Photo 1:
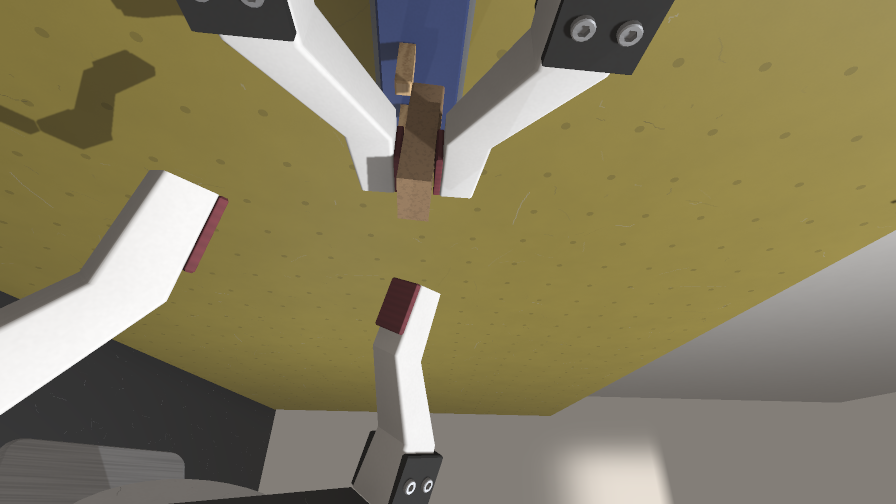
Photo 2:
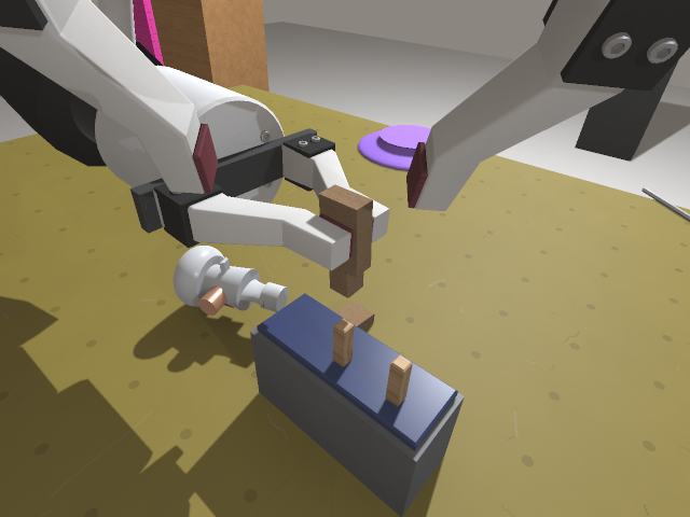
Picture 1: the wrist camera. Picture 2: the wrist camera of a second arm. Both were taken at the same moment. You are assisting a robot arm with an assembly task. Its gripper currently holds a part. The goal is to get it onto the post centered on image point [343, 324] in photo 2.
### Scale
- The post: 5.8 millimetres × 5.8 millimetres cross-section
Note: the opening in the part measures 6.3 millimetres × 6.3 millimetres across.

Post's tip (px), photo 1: (403, 89)
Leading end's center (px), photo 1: (428, 97)
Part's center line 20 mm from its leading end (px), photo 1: (421, 143)
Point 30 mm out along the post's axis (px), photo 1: (395, 156)
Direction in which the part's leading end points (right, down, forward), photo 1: [0.06, -0.85, 0.52]
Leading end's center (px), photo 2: (346, 287)
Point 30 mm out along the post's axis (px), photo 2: (346, 263)
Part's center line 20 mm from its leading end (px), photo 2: (346, 246)
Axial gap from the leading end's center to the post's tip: 10.2 mm
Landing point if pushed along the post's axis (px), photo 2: (345, 305)
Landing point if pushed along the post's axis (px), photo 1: (429, 75)
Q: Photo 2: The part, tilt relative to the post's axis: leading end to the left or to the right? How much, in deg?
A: 3 degrees right
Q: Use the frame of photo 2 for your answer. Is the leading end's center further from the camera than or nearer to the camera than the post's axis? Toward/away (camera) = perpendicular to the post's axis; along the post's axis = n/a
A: Further
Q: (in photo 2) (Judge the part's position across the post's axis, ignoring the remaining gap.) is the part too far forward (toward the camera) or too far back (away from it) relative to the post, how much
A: too far back, 10.7 mm
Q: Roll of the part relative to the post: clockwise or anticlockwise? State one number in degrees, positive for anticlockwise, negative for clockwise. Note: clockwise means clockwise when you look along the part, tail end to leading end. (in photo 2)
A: 0
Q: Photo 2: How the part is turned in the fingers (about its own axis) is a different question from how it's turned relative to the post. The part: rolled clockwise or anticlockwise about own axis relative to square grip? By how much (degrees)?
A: 0 degrees
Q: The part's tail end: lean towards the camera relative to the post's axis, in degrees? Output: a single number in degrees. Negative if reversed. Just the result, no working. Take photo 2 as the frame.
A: 1
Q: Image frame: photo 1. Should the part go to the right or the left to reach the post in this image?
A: The left
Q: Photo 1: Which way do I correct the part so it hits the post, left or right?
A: left
